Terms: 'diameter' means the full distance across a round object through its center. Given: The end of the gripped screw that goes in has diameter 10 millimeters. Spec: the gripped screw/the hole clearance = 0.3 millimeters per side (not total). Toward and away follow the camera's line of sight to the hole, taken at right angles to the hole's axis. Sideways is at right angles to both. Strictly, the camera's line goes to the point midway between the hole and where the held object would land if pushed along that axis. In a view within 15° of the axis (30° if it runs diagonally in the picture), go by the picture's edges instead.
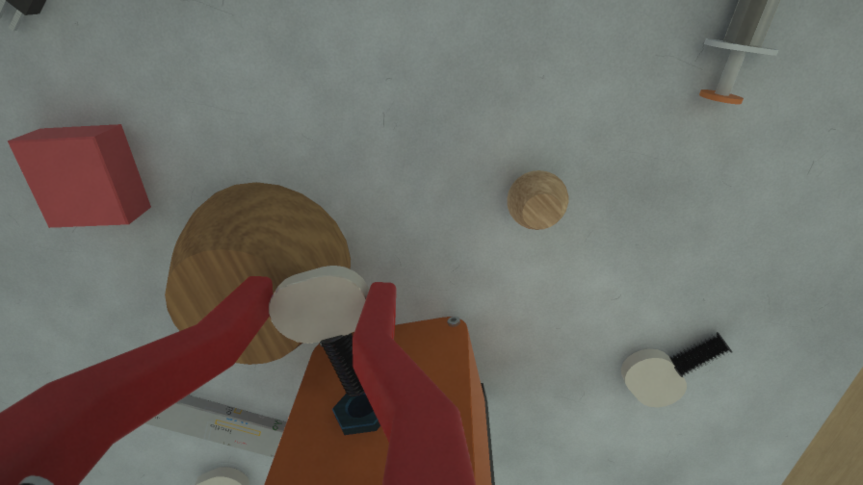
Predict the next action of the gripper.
Tilt the gripped screw's rear end 4° to the right and 5° toward the viewer, pivoting on its leading end. Shift the gripped screw 1.5 mm to the left and 3.4 mm away from the viewer. Then push it straight in.

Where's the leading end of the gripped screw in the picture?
(359, 386)

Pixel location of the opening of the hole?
(362, 403)

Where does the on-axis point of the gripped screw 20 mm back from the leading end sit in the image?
(336, 338)

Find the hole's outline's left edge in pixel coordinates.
(347, 410)

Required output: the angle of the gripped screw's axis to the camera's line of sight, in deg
55

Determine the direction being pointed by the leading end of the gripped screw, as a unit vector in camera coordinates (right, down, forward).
[0.31, 0.87, 0.39]

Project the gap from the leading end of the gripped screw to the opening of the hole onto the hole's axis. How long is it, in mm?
10.4 mm

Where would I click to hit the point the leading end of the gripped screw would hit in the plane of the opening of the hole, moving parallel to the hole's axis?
(368, 408)

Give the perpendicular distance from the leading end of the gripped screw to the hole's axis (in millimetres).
3.7
